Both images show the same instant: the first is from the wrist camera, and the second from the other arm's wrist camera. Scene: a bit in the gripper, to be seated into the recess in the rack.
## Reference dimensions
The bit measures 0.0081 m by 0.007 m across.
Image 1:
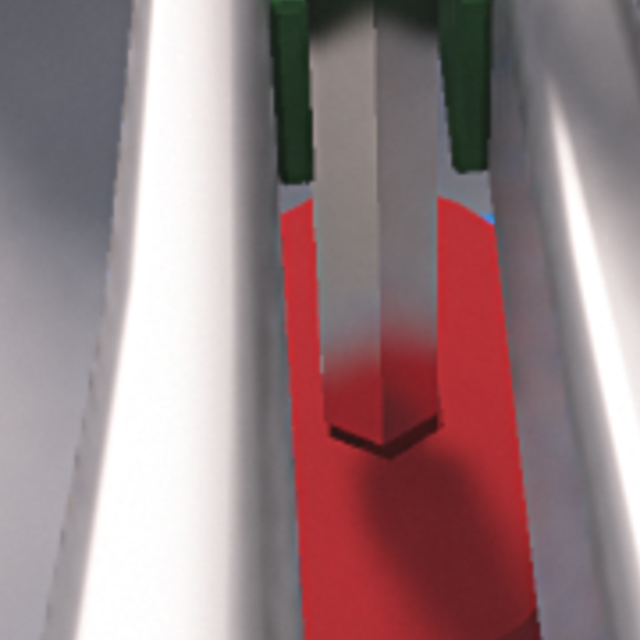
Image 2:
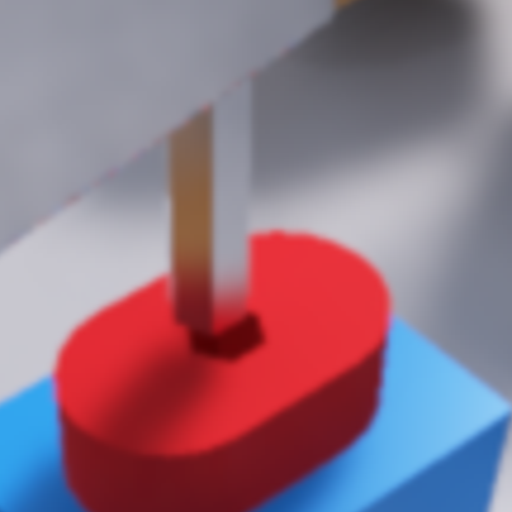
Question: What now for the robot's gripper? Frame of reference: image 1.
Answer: Move the bit 1.9 mm away from the viewer. Then guide it straight in.
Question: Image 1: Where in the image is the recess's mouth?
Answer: (383, 404)
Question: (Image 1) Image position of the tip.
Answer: (378, 394)
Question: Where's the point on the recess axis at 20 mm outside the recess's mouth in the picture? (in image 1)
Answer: (379, 208)
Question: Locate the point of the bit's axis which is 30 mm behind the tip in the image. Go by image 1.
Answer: (371, 81)
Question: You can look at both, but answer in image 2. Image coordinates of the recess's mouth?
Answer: (225, 332)
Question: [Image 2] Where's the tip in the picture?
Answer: (207, 308)
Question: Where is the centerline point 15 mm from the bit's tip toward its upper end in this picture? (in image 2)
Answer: (206, 182)
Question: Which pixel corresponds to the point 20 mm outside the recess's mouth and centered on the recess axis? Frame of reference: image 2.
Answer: (228, 165)
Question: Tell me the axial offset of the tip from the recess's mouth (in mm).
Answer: 3.9 mm
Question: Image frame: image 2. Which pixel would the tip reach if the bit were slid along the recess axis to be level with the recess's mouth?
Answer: (207, 338)
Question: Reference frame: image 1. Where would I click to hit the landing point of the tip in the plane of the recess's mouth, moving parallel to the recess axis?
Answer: (378, 430)
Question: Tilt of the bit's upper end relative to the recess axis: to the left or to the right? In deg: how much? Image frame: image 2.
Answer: left, 0.4 deg
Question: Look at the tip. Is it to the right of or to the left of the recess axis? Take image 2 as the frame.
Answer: left
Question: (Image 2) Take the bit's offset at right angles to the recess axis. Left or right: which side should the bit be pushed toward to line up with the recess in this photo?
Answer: right
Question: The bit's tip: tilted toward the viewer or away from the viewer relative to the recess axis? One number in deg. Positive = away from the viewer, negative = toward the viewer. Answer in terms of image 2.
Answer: 0.3
